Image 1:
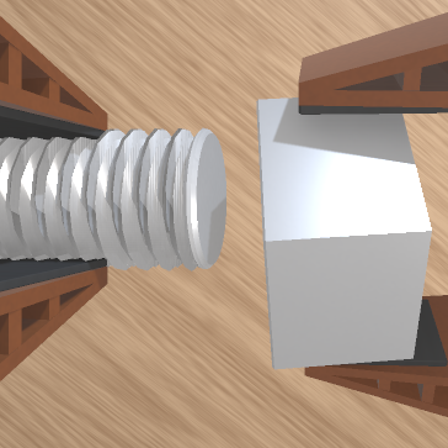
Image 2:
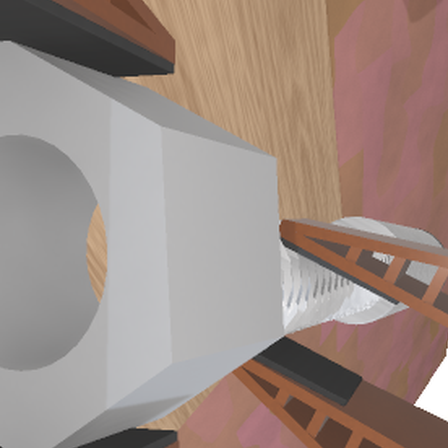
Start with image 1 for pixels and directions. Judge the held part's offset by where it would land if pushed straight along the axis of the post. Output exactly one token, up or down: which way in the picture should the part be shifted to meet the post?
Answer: up

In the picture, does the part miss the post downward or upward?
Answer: It misses downward in the picture.

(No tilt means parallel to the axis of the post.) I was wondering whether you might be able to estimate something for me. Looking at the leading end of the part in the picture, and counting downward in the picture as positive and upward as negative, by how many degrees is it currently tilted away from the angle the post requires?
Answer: +4°

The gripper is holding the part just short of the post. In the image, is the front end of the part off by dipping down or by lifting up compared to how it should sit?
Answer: down

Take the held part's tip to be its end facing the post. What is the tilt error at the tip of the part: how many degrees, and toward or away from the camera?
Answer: 6° toward the camera

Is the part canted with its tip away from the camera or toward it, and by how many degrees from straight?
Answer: Tip toward the camera, 6°
